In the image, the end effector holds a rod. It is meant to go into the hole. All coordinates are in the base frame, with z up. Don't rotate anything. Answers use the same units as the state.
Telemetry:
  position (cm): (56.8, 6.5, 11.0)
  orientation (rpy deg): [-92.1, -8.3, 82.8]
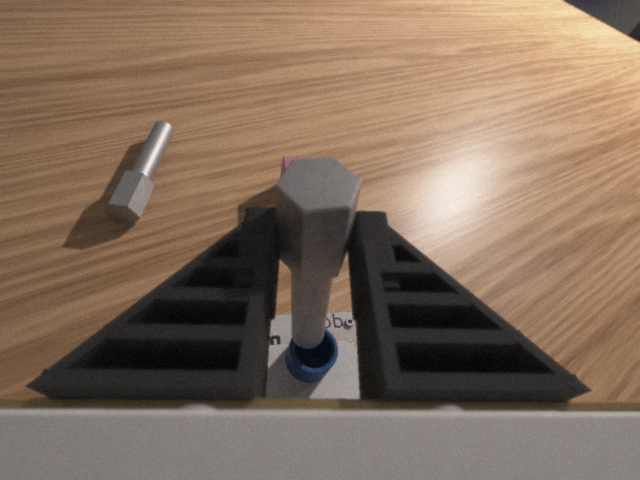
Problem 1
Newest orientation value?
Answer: [-92.1, -8.3, 82.8]

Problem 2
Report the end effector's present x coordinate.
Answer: 56.8 cm
